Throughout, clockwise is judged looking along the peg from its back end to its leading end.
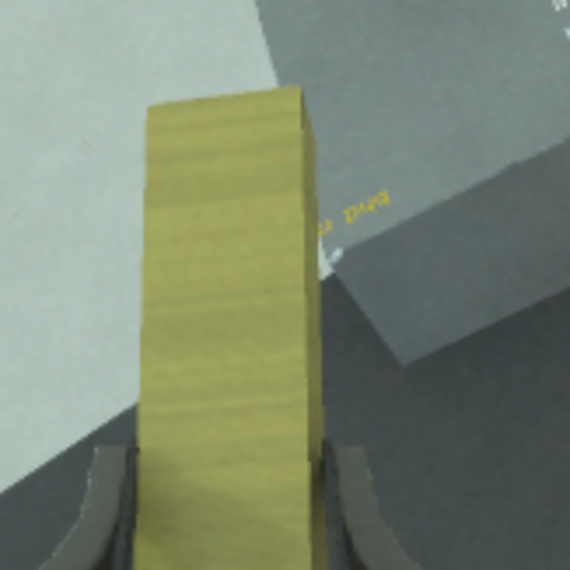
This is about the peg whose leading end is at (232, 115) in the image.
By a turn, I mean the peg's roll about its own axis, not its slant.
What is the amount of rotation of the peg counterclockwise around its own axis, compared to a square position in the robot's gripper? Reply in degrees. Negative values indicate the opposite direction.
12
